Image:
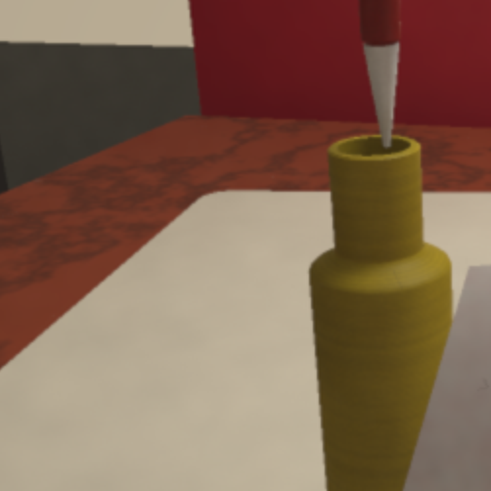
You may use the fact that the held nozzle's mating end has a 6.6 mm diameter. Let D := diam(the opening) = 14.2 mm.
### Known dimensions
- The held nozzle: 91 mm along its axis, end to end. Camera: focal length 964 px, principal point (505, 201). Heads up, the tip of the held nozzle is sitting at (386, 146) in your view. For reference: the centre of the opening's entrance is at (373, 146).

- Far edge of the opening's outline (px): (373, 137)
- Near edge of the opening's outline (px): (374, 155)
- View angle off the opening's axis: 75°
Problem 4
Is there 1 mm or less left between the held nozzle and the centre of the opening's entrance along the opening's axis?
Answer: Yes
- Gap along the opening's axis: 0.2 mm
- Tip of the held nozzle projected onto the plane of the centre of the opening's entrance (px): (386, 147)
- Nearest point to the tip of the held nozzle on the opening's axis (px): (373, 145)
